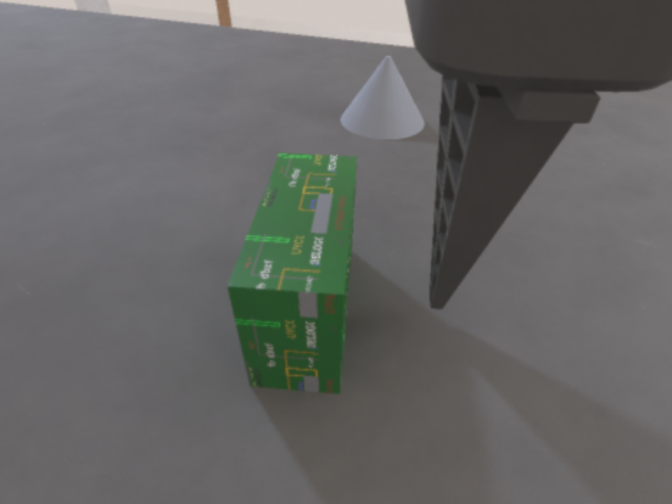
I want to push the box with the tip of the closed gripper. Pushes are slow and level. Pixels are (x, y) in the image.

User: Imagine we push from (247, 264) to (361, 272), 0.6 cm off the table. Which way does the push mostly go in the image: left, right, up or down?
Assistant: right

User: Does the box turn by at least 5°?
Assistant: Yes.
